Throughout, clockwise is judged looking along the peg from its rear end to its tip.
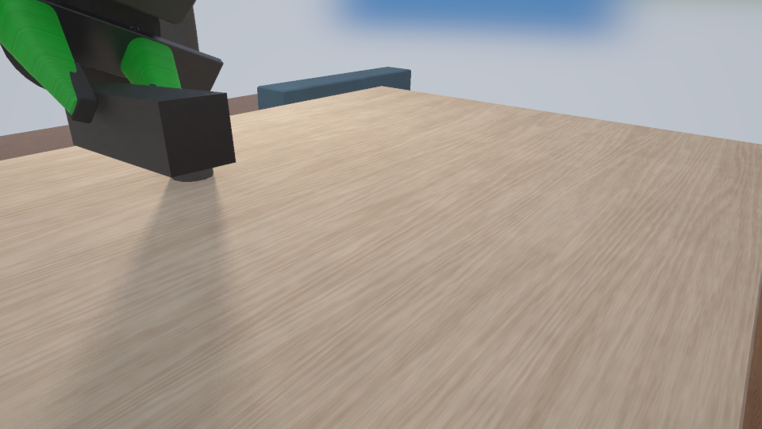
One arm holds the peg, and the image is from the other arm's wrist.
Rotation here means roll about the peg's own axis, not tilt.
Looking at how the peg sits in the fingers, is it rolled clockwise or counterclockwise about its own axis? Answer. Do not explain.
Clockwise
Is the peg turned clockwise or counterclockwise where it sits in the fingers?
Clockwise
